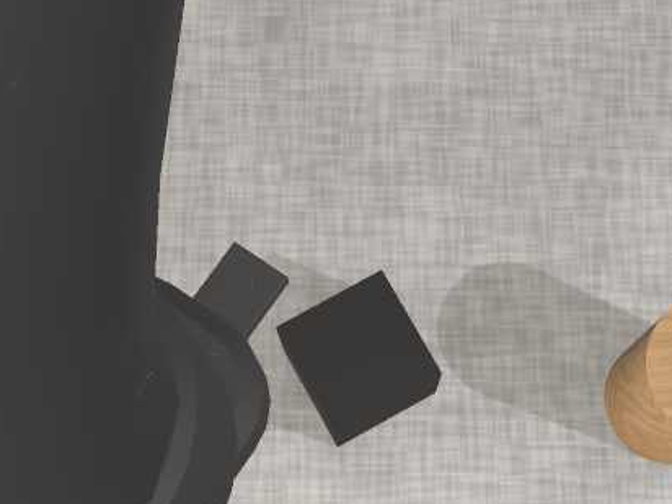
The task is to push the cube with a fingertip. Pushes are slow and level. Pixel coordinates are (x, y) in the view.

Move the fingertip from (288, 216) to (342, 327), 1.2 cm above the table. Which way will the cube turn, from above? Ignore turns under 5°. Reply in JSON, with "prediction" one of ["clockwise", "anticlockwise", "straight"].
{"prediction": "straight"}
